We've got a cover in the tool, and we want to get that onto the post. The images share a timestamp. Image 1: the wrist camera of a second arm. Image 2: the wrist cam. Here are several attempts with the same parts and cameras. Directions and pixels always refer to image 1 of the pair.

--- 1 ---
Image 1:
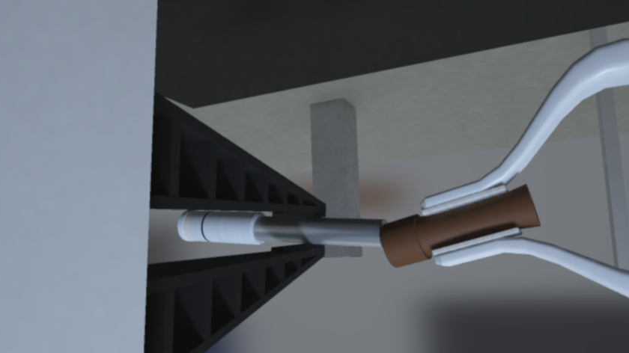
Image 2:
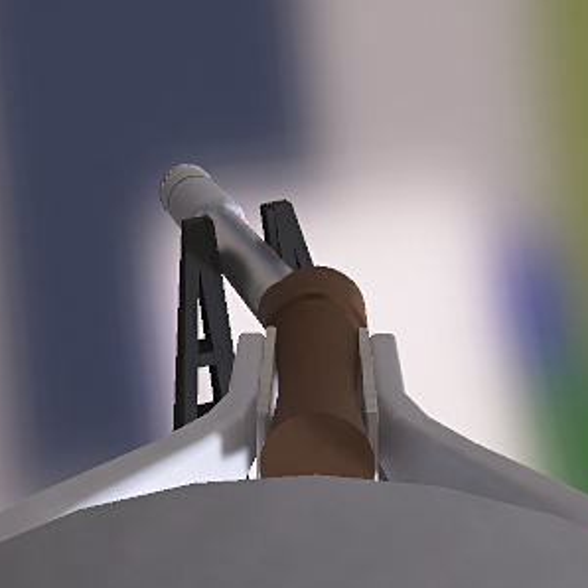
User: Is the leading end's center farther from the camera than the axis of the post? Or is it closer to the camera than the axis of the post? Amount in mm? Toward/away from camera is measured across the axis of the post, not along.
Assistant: 0 mm
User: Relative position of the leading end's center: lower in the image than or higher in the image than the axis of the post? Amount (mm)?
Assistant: 4 mm lower

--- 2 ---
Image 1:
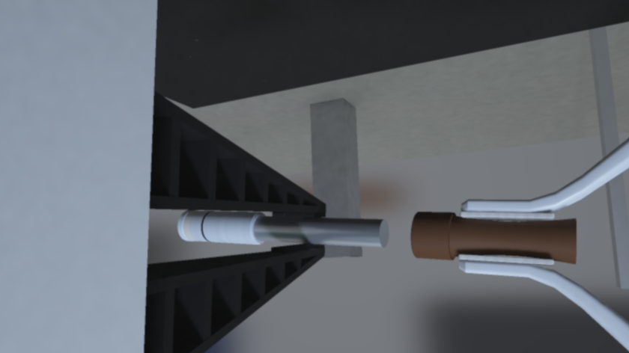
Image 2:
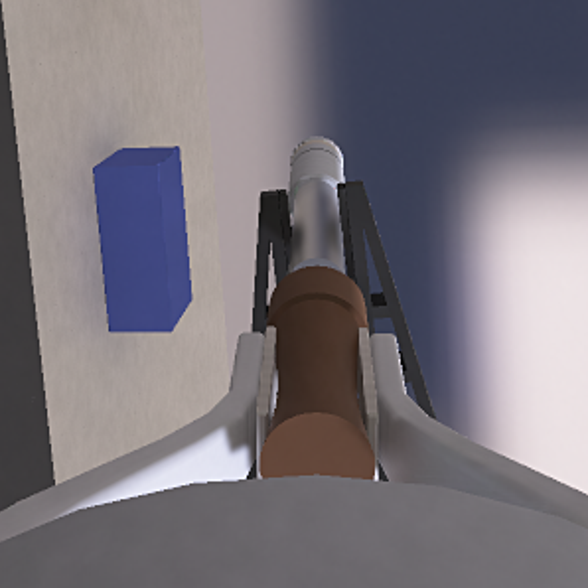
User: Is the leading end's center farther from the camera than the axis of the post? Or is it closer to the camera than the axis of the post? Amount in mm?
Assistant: 0 mm
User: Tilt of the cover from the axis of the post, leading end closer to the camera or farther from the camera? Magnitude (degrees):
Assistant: 0 degrees
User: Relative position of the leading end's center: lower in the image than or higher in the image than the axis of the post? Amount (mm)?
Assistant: 0 mm

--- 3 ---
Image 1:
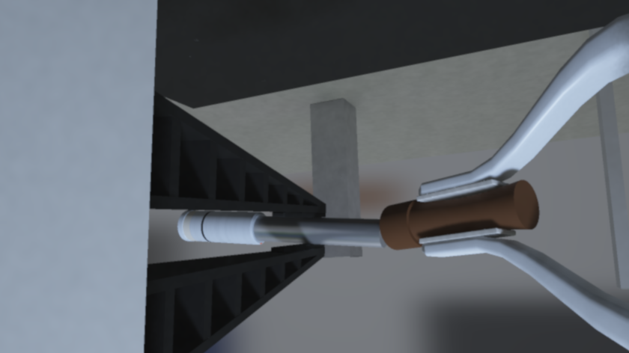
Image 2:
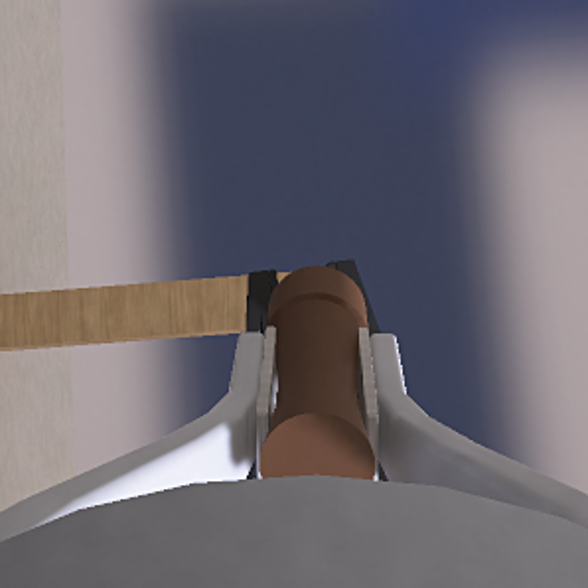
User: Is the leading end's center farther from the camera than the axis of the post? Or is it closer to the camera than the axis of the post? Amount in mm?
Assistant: 1 mm closer
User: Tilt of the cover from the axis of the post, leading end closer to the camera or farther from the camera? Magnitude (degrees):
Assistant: 24 degrees farther
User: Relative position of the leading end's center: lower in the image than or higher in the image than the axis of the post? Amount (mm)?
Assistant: 2 mm higher

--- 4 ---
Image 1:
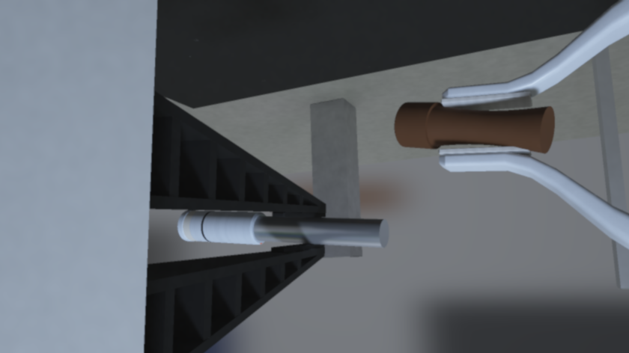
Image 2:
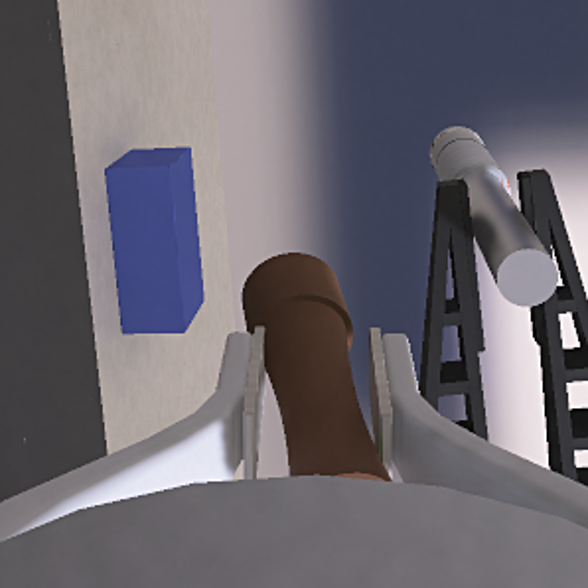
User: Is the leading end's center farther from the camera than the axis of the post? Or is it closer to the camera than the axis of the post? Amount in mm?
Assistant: 7 mm farther
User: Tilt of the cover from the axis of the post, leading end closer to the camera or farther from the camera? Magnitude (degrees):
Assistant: 14 degrees farther
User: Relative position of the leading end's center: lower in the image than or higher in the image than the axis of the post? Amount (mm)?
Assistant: 34 mm higher
